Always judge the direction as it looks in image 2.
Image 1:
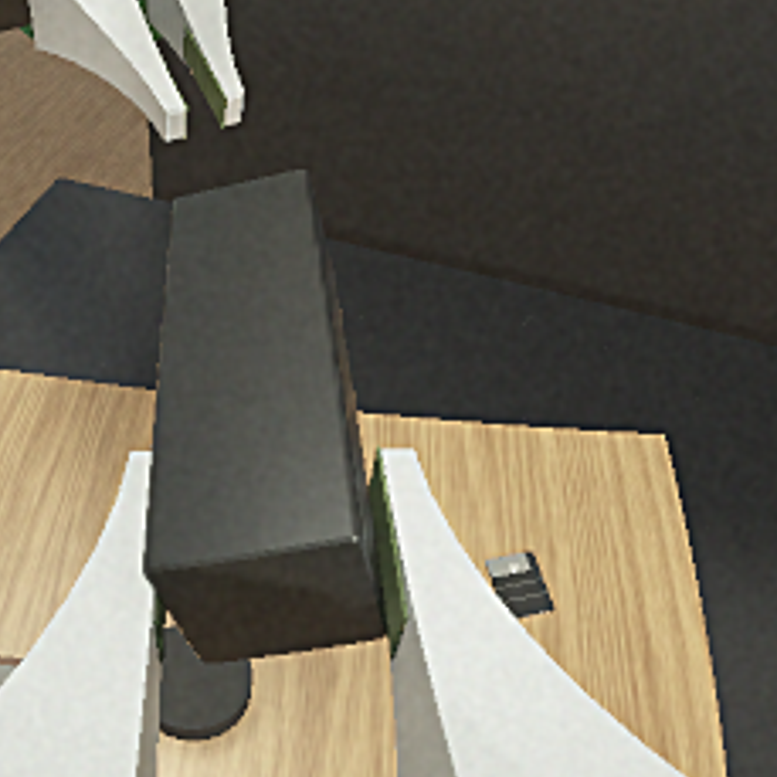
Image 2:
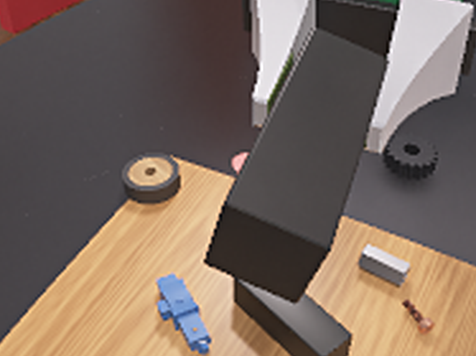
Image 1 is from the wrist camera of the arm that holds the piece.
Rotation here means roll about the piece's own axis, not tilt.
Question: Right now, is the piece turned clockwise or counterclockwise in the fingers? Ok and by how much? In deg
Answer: 15 deg clockwise
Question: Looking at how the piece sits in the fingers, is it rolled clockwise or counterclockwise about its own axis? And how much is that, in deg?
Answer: 15 deg clockwise
